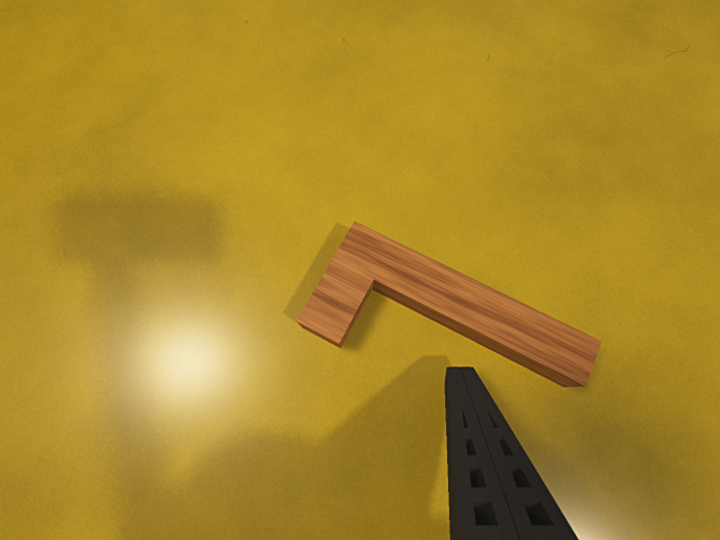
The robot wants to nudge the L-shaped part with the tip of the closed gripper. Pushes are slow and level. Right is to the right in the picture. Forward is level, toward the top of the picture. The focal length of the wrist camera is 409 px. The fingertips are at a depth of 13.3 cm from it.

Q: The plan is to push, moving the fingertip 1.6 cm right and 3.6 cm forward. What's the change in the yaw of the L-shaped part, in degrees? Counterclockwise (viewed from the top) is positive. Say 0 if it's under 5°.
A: 32

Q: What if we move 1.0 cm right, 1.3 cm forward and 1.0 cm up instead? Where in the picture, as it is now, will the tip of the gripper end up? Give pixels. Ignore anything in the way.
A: [493, 330]
